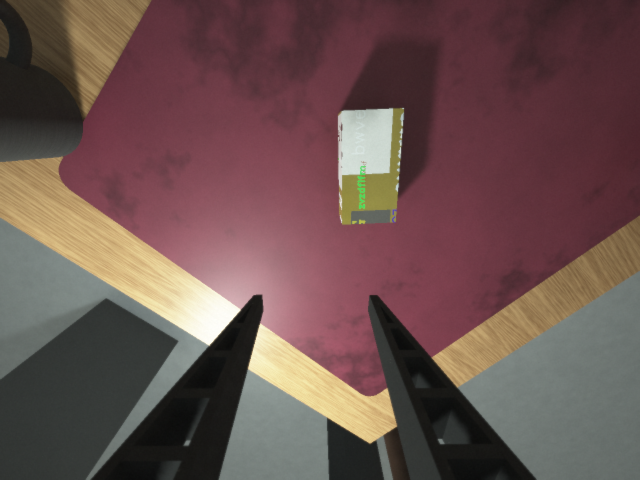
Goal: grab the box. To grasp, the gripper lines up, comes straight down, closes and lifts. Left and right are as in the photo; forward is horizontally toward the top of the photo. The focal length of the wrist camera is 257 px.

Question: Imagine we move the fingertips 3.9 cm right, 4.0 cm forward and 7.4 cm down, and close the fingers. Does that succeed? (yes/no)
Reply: yes
